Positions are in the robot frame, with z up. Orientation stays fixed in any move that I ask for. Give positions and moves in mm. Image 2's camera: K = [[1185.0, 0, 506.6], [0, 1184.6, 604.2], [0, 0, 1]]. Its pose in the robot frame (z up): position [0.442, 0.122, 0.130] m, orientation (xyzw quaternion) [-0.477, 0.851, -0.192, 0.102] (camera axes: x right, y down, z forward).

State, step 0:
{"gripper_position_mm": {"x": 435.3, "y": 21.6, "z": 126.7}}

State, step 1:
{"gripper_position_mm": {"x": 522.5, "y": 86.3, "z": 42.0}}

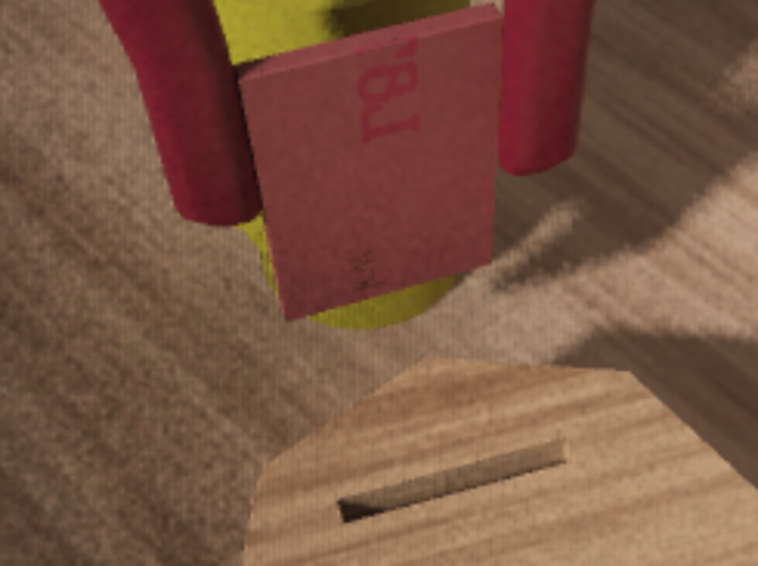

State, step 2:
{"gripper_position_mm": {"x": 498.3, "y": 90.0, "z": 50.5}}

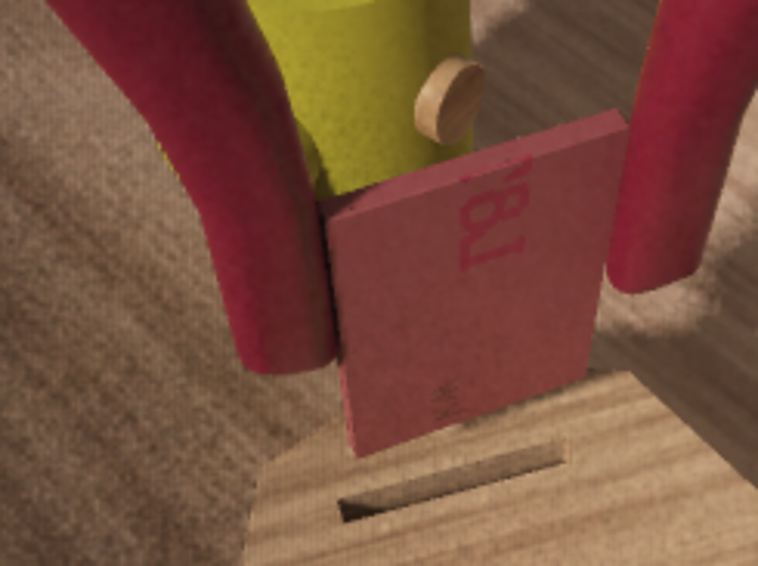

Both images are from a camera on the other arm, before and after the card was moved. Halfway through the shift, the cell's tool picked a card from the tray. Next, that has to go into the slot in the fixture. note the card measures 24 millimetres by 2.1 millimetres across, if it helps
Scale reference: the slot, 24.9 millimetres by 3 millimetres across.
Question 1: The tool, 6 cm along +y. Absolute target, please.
{"x": 498.3, "y": 150.0, "z": 50.5}
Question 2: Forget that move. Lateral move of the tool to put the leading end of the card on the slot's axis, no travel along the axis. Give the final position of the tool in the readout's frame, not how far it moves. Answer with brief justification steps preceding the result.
Now at {"x": 498.3, "y": 90.0, "z": 50.5}
Move by {"x": -0.7, "y": 2.2, "z": 0.0}
x: 498.3 - 0.7 = 497.6
y: 90.0 + 2.2 = 92.2
z: 50.5 + 0.0 = 50.5
Answer: {"x": 497.6, "y": 92.2, "z": 50.5}
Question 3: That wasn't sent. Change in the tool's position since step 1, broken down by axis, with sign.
{"x": -24.2, "y": 3.7, "z": 8.5}
